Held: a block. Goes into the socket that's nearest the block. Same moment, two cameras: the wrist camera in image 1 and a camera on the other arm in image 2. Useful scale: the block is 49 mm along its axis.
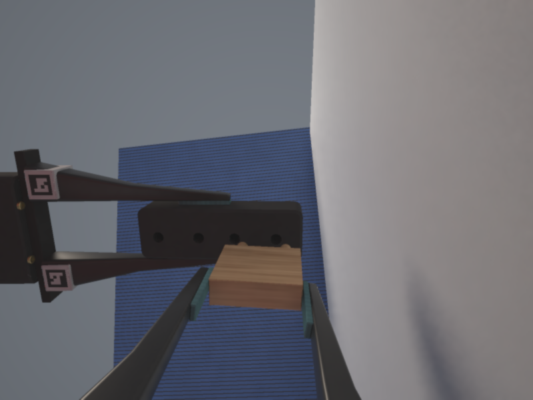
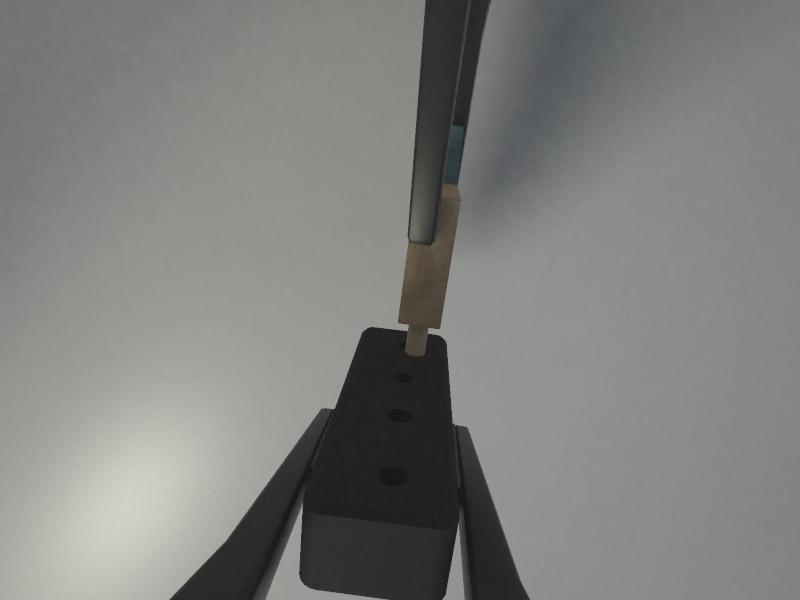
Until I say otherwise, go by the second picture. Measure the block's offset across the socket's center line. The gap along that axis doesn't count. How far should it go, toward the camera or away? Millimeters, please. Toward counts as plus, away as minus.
+6 mm

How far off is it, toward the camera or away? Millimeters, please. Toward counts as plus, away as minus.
-6 mm

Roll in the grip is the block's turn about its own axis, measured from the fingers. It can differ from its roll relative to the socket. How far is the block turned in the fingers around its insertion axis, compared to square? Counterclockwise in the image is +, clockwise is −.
6°

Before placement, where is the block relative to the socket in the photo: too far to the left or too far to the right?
It's too far to the right.

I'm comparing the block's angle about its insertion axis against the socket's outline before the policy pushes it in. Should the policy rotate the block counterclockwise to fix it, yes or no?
Yes.

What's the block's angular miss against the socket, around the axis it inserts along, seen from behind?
2 degrees clockwise
